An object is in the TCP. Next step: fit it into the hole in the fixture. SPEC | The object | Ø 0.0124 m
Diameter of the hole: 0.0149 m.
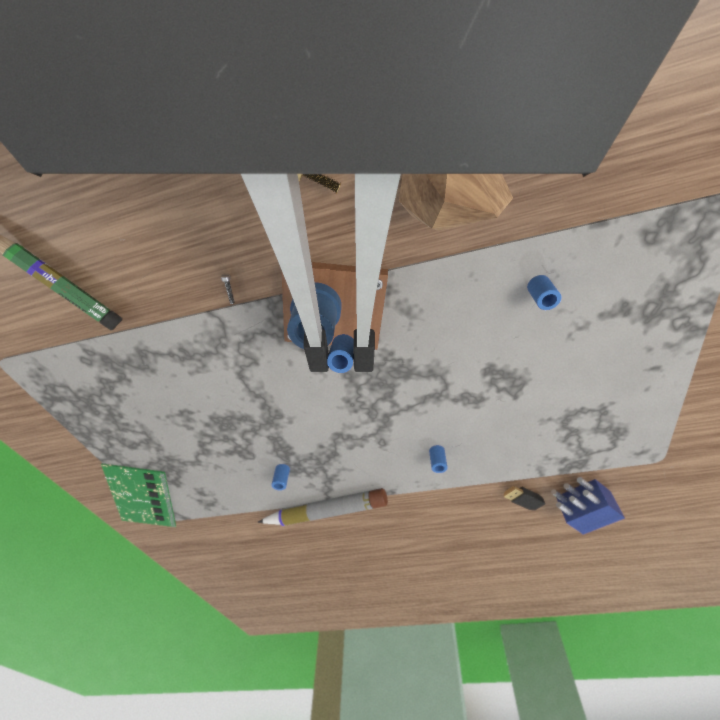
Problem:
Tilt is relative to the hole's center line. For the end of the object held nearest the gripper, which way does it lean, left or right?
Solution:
left

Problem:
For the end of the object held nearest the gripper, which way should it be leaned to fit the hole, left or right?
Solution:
right

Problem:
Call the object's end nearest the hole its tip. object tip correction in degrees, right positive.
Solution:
-4

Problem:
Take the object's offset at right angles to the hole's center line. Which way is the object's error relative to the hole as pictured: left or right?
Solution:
Right

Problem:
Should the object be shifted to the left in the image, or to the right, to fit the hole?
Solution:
It should be shifted to the left.

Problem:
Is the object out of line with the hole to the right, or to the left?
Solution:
right

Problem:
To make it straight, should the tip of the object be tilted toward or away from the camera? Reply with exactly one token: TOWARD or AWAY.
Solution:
TOWARD
